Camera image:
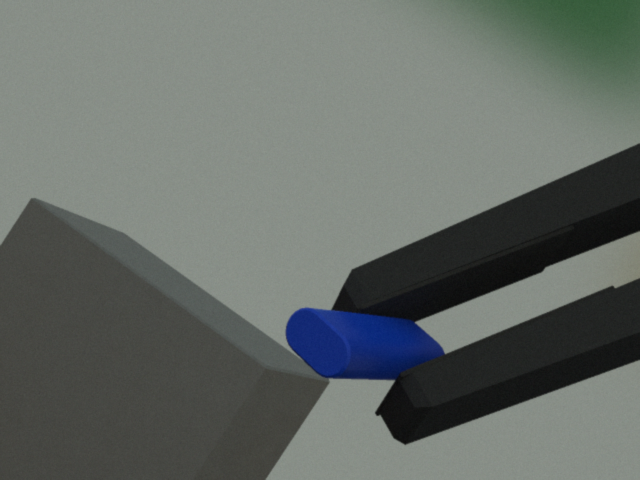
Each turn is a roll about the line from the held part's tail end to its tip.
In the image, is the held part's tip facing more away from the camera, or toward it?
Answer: Toward
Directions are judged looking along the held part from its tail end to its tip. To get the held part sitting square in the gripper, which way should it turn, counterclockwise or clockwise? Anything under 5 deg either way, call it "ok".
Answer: Counterclockwise
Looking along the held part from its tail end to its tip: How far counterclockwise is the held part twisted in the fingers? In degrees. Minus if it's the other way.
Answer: -17.7
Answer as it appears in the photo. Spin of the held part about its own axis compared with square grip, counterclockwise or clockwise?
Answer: Counterclockwise
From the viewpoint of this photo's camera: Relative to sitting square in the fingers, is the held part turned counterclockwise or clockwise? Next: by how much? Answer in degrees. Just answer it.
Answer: Counterclockwise, 17.7 deg
